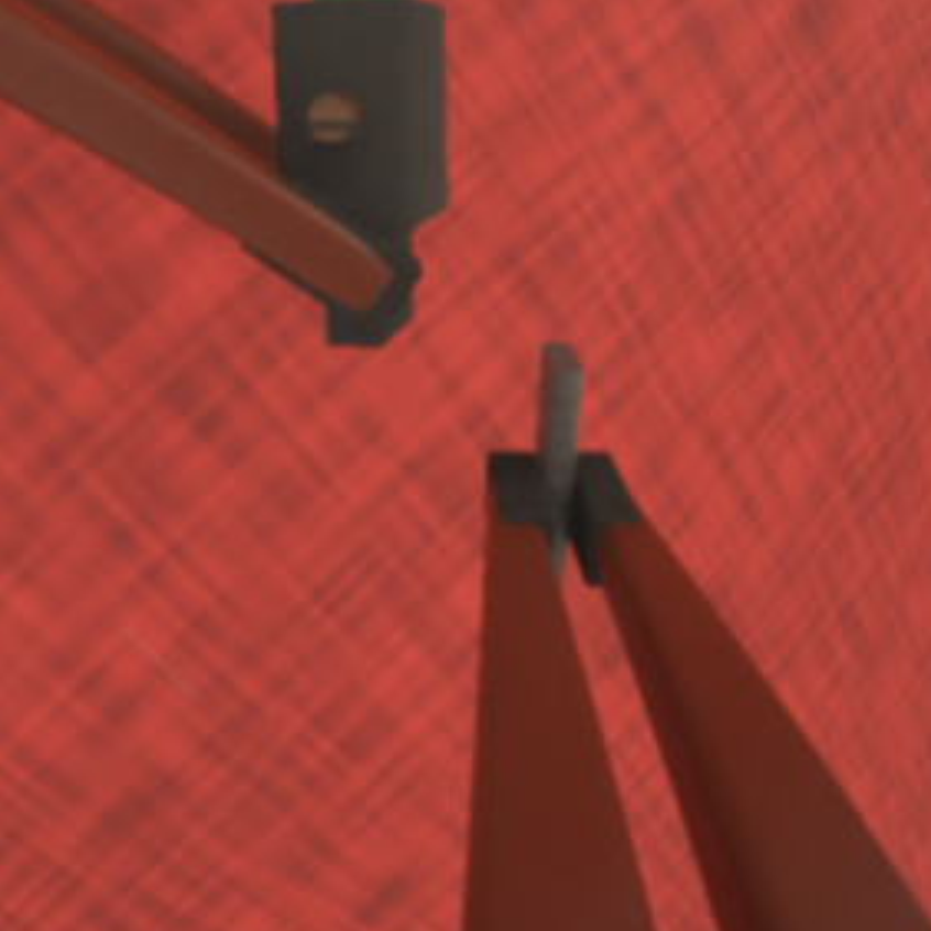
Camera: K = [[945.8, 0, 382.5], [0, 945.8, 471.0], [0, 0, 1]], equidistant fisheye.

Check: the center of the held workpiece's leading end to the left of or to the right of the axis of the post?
Left
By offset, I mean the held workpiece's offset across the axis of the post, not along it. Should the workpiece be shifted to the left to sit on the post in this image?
No
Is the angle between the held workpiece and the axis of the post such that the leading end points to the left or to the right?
Right
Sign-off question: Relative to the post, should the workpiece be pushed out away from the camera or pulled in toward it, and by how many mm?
In toward the camera, 7 mm
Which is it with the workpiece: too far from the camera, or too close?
Too far from the camera, 7 mm.
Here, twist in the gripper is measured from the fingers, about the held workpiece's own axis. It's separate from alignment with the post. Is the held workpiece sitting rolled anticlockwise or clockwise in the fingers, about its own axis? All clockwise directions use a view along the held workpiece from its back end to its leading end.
Clockwise
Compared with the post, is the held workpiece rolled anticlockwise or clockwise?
Clockwise
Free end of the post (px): [562, 355]
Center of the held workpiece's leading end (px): [372, 331]
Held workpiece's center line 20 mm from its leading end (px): [368, 202]
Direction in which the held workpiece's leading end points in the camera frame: [0.03, 0.92, 0.40]
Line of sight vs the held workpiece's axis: 74.8 deg
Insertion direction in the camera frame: [0.00, 0.90, 0.44]
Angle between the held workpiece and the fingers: 52.4 deg
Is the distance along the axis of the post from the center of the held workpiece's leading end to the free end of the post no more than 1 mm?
Yes
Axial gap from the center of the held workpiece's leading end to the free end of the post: 1 mm
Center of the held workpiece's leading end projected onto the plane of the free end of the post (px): [372, 334]
